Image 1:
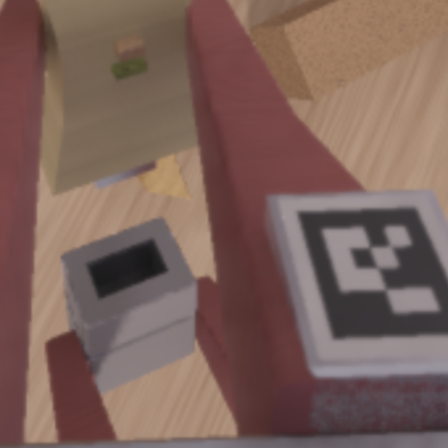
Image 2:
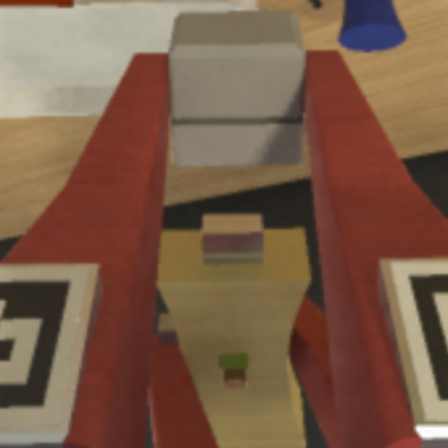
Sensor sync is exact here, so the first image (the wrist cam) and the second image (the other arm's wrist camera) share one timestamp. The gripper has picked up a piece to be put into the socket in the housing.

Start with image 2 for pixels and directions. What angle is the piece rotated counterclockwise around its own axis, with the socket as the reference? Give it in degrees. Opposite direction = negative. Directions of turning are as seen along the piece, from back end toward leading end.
0

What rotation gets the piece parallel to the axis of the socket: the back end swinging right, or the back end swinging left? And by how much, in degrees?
0 degrees

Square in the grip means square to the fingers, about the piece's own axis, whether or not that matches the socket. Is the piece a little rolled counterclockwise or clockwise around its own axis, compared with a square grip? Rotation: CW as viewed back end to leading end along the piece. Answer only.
Counterclockwise

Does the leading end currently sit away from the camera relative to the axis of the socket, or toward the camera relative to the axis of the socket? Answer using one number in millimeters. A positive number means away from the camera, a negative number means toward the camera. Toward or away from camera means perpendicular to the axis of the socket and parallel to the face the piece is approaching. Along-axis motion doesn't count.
3.9
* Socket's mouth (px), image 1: (127, 267)
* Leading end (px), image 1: (122, 168)
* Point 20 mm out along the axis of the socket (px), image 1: (123, 198)
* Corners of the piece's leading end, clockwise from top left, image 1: (88, 168), (145, 149), (155, 169), (97, 189)
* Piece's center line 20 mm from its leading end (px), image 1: (118, 90)
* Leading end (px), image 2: (232, 223)
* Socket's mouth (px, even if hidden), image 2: (237, 139)
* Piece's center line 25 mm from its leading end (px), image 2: (234, 316)
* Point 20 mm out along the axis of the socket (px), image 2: (239, 223)
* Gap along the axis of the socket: 23.3 mm
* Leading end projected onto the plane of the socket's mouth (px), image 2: (230, 127)
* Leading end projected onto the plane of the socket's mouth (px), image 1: (126, 248)

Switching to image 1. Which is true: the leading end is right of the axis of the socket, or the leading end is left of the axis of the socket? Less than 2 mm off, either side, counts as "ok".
ok
